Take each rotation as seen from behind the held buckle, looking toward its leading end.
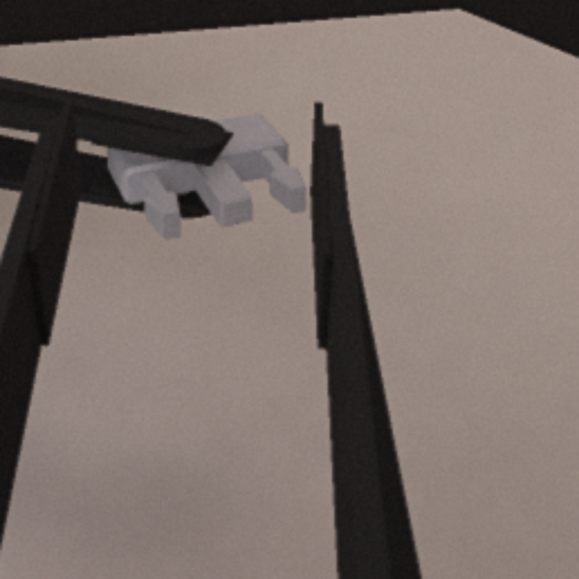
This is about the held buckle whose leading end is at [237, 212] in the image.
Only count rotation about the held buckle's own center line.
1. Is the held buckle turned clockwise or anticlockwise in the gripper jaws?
Clockwise
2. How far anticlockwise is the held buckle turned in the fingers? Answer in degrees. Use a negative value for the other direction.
-4.9
